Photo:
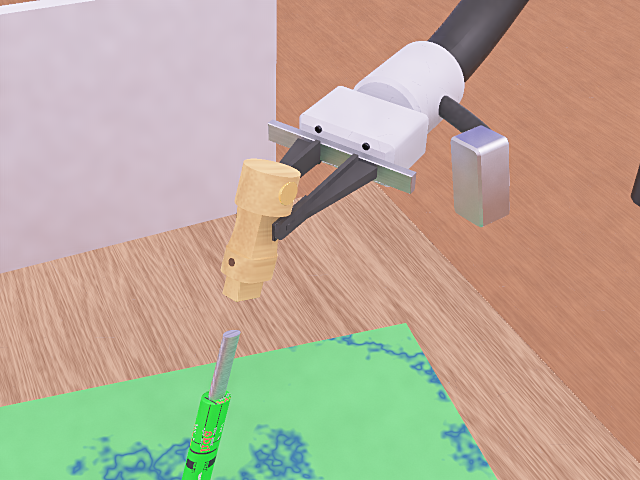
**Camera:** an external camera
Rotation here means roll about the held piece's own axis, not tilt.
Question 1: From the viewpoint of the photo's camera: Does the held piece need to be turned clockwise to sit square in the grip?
No
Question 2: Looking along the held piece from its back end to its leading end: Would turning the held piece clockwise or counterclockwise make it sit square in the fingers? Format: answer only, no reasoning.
Counterclockwise
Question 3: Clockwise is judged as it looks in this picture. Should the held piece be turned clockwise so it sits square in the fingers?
No
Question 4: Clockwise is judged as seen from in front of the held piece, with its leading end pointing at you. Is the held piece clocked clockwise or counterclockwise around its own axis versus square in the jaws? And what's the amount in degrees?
Counterclockwise, 9.8 degrees
